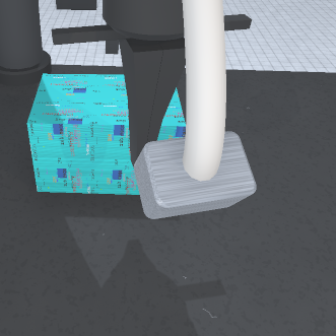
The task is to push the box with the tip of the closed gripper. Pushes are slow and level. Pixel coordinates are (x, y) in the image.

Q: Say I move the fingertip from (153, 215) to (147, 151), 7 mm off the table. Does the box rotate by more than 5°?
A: Yes.
